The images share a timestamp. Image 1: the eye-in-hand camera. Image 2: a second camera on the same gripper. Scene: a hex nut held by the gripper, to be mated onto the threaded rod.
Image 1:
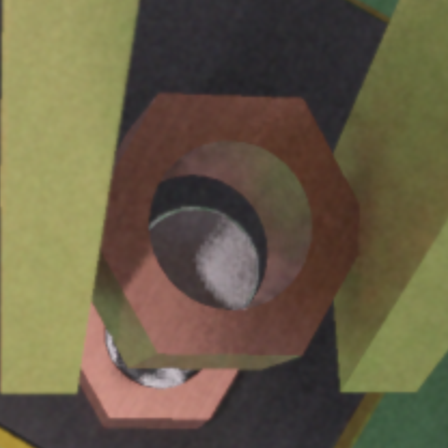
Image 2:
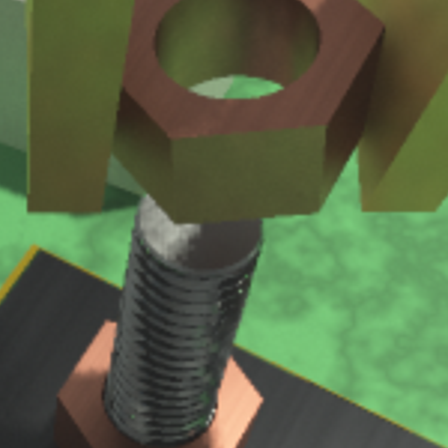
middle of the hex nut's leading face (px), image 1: [193, 251]
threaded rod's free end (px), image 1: [194, 269]
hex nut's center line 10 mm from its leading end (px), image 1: [230, 226]
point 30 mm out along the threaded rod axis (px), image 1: [249, 171]
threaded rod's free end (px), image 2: [200, 220]
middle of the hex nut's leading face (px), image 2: [235, 131]
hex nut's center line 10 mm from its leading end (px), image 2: [236, 40]
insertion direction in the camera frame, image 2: [-0.02, 0.51, 0.86]
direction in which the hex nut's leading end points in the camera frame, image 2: [0.13, 0.54, 0.83]
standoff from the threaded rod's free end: 11 mm
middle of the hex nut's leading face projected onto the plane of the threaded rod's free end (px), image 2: [215, 212]
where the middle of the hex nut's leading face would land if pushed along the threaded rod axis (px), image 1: [179, 280]
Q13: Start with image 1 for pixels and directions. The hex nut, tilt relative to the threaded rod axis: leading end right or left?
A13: left
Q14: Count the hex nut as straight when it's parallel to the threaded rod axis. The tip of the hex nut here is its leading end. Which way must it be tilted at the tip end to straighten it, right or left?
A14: right
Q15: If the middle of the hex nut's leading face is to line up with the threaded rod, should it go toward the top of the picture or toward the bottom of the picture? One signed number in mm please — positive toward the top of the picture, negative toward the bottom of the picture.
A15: 1
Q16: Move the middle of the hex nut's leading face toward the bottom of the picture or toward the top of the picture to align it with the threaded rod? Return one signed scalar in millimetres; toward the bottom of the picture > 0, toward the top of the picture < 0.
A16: -1
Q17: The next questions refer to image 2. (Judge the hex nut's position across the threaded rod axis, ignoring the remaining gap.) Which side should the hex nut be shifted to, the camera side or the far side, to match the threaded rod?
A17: The camera side, 1 mm.
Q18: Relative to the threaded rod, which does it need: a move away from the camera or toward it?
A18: toward
